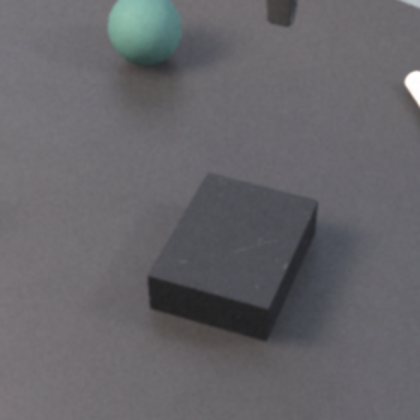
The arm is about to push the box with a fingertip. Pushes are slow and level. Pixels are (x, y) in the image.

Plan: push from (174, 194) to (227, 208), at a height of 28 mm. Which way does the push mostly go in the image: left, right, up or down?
right

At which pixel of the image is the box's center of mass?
(235, 253)

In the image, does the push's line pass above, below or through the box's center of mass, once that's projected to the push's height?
Above it

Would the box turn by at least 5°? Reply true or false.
true
